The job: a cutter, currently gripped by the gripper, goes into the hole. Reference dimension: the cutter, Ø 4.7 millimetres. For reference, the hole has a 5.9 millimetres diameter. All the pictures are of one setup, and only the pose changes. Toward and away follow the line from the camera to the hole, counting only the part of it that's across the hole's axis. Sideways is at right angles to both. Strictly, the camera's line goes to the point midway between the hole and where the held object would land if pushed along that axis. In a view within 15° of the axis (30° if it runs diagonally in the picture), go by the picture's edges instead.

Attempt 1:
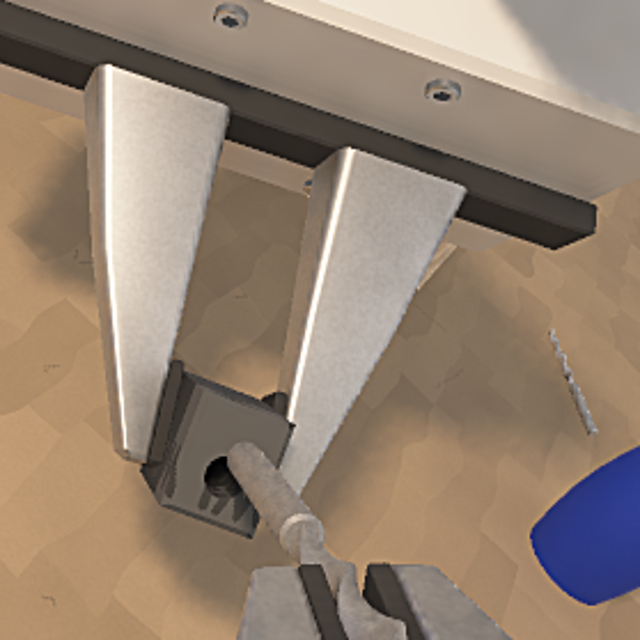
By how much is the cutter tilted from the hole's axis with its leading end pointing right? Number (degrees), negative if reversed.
3

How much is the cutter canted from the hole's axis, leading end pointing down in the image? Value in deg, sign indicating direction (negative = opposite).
-1
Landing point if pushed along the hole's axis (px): (232, 447)

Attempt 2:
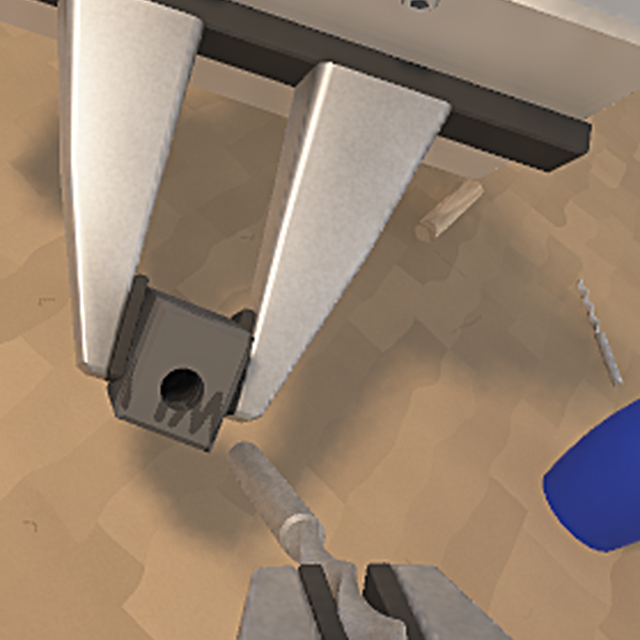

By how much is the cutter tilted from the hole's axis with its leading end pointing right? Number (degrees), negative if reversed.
0

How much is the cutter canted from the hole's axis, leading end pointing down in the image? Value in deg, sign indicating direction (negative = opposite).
1
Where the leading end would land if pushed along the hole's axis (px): (237, 449)

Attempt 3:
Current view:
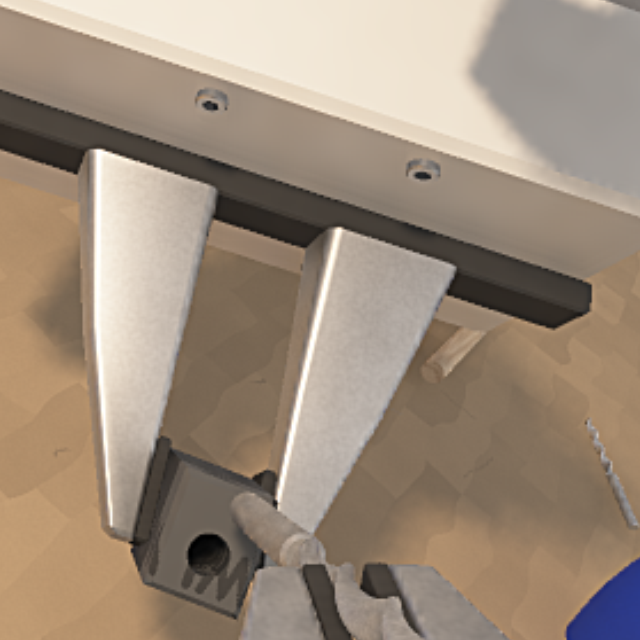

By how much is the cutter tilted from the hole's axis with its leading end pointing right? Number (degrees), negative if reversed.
1

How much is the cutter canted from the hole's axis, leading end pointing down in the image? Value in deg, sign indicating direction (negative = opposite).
3
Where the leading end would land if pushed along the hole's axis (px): (236, 500)

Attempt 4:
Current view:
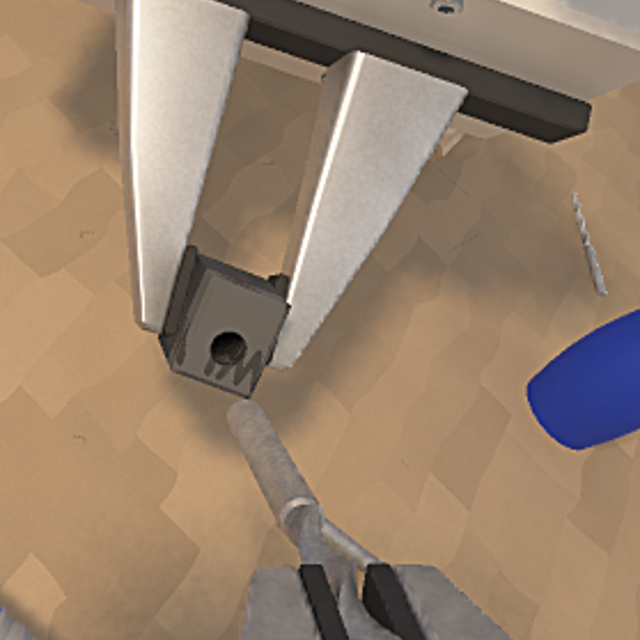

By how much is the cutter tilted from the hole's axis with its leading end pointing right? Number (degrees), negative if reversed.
0

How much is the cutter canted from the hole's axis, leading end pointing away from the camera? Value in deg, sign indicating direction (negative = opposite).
0
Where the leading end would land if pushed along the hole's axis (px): (206, 347)

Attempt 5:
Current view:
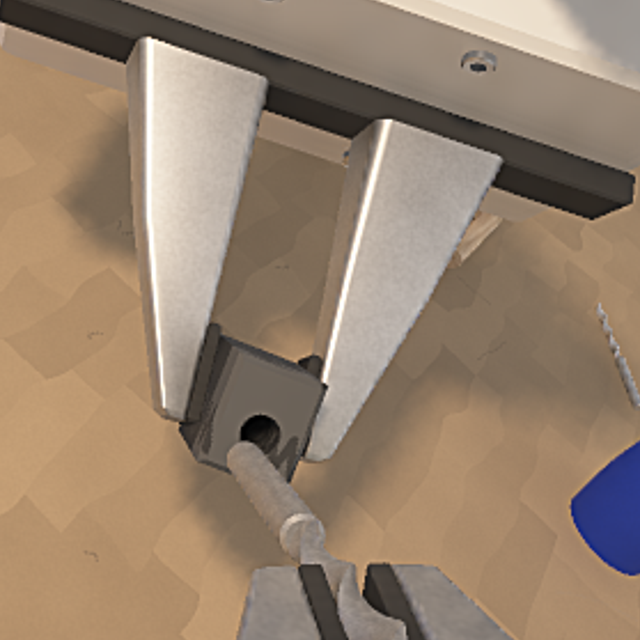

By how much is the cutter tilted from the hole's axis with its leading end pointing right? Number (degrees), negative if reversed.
0

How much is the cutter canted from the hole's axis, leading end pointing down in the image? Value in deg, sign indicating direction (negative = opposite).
0
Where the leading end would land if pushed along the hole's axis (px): (227, 436)

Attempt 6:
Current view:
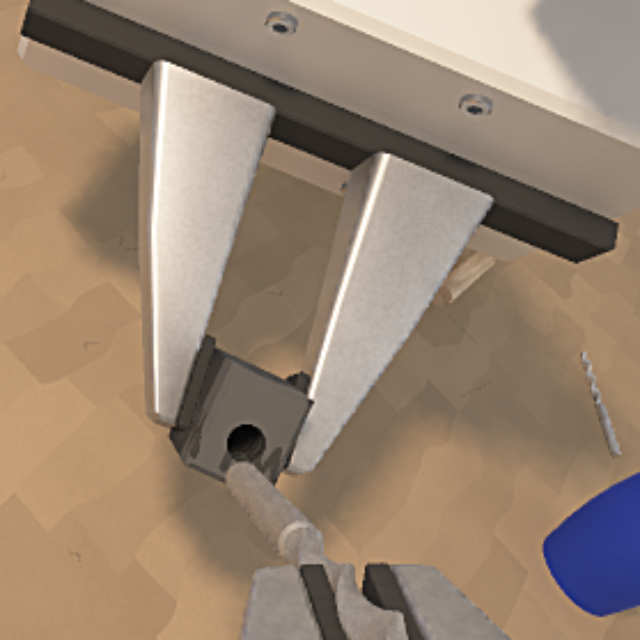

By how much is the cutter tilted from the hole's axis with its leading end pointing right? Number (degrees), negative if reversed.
0

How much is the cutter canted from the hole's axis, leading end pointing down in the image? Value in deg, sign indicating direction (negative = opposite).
3
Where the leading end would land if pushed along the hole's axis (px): (216, 444)

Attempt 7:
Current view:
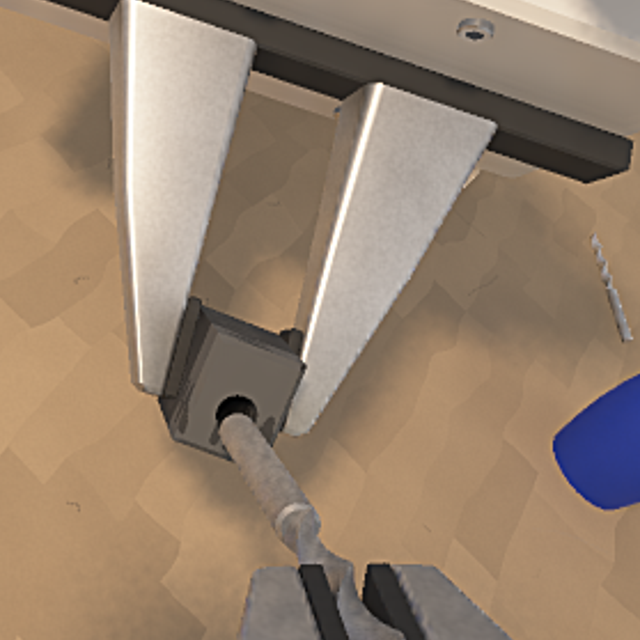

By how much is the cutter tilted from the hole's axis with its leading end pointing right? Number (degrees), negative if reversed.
-1
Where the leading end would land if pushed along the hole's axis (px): (221, 403)
